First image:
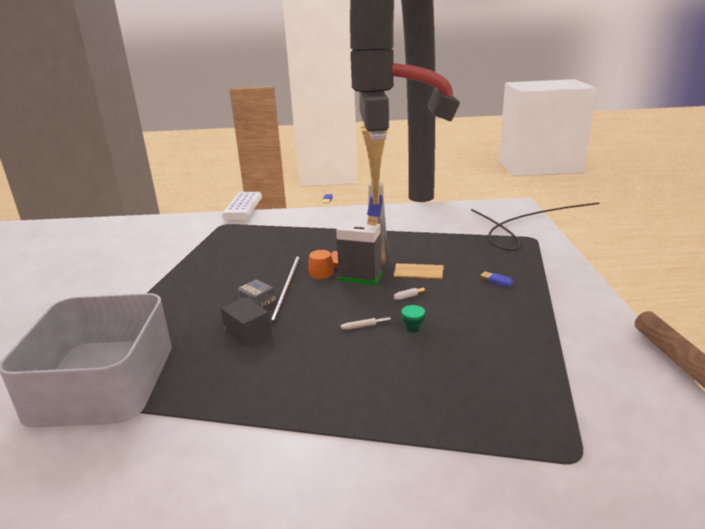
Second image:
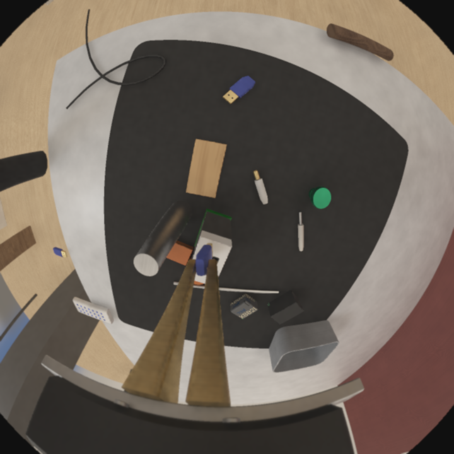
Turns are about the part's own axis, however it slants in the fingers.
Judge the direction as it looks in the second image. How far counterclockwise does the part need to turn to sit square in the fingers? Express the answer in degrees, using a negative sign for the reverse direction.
1
